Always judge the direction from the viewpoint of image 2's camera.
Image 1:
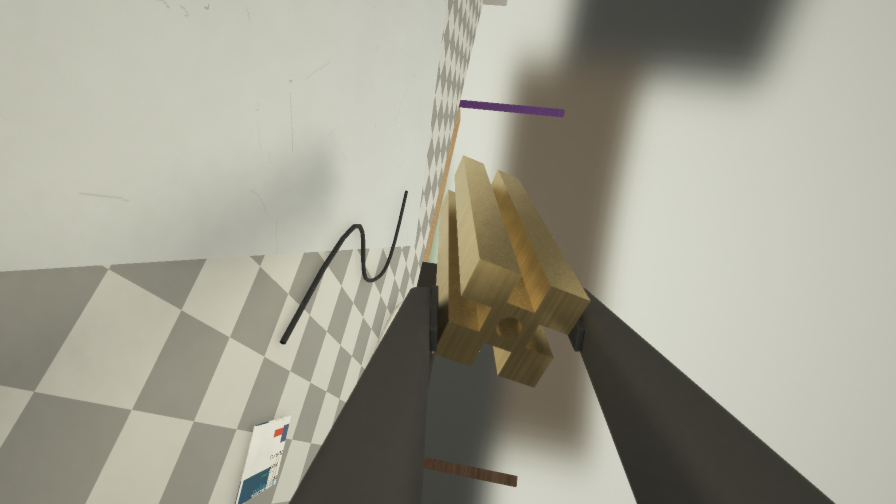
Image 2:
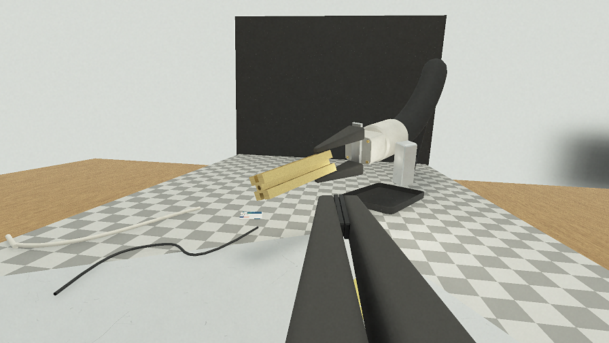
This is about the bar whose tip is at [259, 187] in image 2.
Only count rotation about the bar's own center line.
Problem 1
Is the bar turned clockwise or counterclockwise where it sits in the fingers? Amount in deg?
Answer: Counterclockwise, 23°
